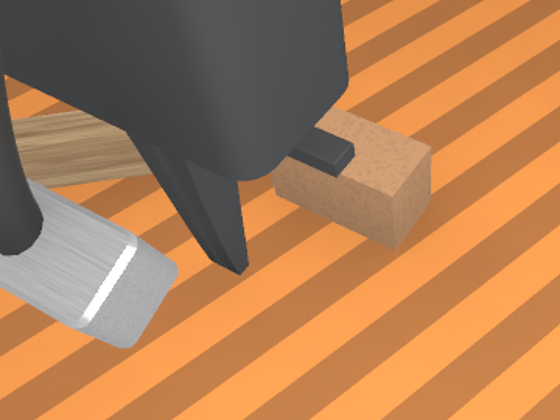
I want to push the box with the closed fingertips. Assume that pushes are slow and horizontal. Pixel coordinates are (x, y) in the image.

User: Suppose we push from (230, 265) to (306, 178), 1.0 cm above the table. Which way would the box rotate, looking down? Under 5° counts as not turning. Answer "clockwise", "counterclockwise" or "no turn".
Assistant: clockwise
